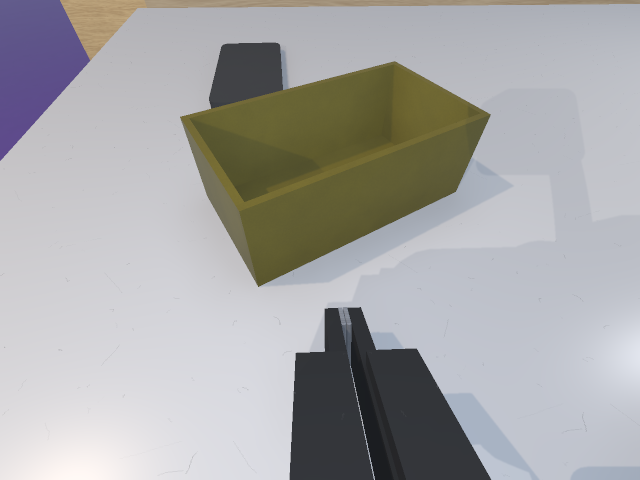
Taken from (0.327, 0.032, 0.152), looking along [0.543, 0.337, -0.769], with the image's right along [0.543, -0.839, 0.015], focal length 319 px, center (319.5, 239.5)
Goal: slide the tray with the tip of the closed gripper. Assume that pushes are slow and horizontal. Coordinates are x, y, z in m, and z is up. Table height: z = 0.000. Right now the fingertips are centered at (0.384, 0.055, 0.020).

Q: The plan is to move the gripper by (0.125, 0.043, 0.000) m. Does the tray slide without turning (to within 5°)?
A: No
